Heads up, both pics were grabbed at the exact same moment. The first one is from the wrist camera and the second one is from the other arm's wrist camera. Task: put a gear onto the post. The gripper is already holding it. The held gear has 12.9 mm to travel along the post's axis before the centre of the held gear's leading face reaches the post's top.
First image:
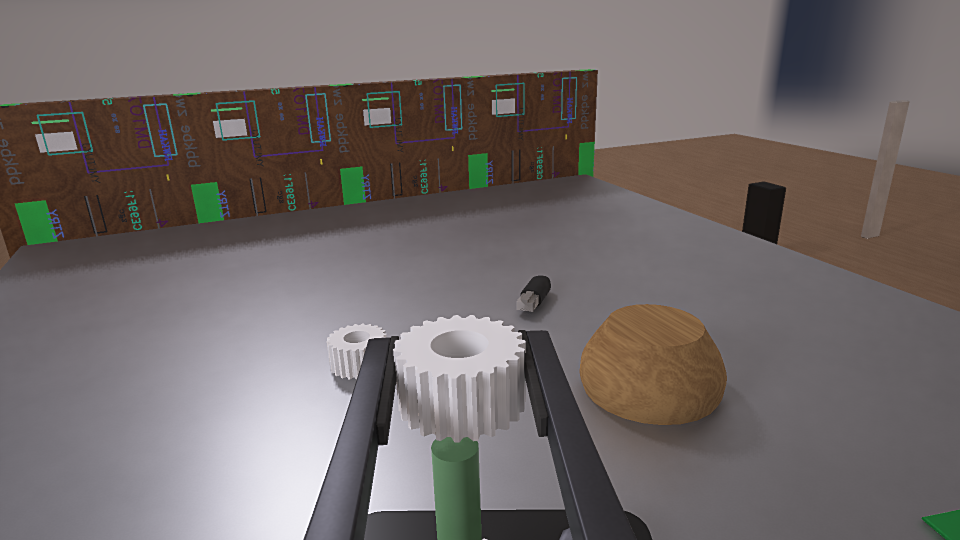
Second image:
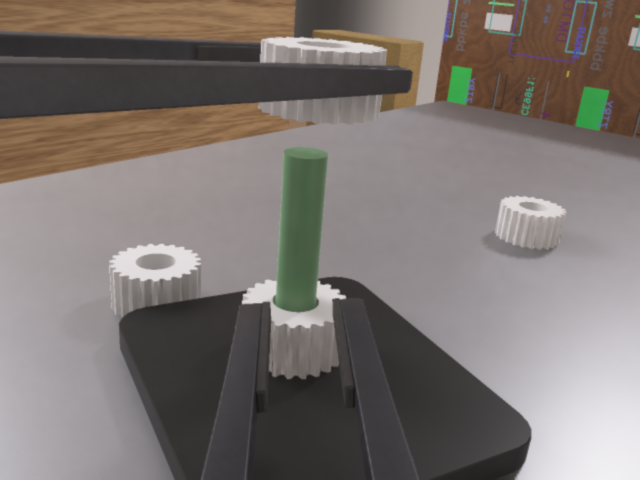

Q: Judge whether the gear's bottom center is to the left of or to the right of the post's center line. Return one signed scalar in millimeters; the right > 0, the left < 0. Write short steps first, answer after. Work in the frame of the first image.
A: Bottom at [462, 402], post at [454, 446]
Gap along the axis ≈ 12.9 mm
Pushed straight on, it lands at [463, 441]
Its miss has a component of 9.1 px to the right
Scale that way ≈ 3.55 px/mm
Offset = 9.1 / 3.55 = 2.6 mm
So: 2.6

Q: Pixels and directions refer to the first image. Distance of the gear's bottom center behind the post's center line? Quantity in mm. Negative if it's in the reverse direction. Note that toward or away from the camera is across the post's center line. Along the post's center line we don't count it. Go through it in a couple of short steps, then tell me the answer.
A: The first image: bottom at [462, 402], post at [454, 446]
The second image: bottom at [319, 111], post at [305, 152]
Let g be the gap along the axis, d the offset away from the first image's camera, and s the offset to the right in the first image
s ≈ 2.6 mm
In the first image it looks 11.4 mm out along the axis: 0.79 g + 0.61 d - 0.01 s = 11.4
In the second image it looks 3.0 mm across the axis (right is positive): 0.85 d + 0.53 s = 3.0
Solving: g = 13.0 mm, d = 1.9 mm
So: 1.9

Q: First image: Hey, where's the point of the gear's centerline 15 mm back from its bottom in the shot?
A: [460, 355]

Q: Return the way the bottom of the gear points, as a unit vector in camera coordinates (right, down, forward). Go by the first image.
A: [0.03, 0.93, 0.37]

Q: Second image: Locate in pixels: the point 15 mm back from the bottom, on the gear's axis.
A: [323, 57]

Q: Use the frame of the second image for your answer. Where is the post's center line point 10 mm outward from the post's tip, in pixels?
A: [308, 119]

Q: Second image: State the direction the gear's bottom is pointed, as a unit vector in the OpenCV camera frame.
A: [-0.08, 0.92, 0.38]

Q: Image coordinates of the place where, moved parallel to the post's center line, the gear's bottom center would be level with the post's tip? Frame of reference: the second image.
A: [316, 154]
